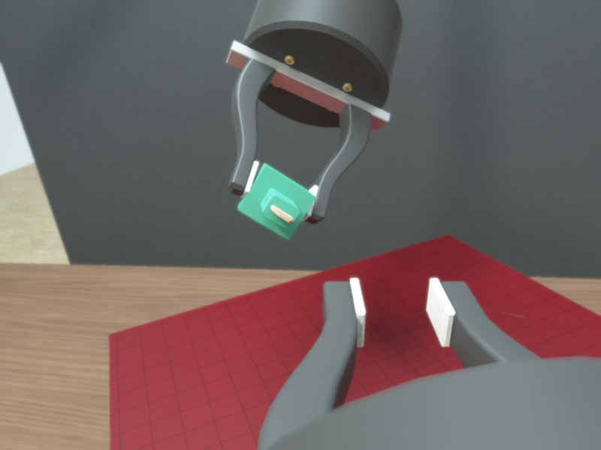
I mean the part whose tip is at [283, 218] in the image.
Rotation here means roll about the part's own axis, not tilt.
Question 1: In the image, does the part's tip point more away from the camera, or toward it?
Toward
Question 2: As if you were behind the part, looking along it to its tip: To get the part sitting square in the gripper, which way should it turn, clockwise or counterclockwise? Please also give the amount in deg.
10° clockwise
